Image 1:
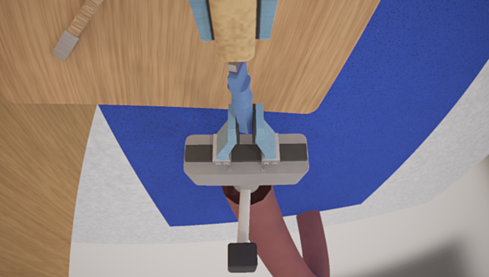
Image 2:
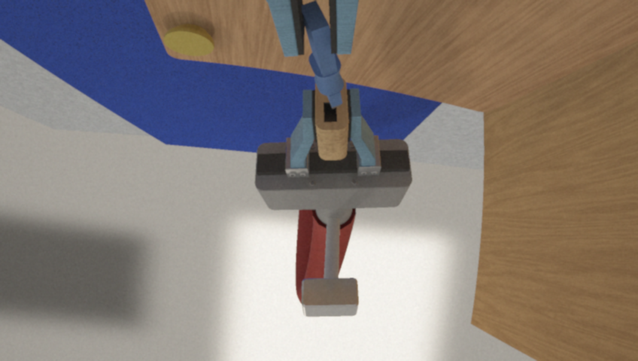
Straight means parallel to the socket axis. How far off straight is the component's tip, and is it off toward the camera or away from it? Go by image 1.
8°, away from the camera
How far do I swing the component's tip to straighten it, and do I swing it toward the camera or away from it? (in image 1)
8°, toward the camera
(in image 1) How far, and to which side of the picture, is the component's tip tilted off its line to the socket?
5° to the left
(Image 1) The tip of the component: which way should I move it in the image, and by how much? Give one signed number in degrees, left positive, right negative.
-5°
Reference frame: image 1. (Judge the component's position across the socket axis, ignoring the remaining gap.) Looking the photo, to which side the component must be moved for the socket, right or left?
Right
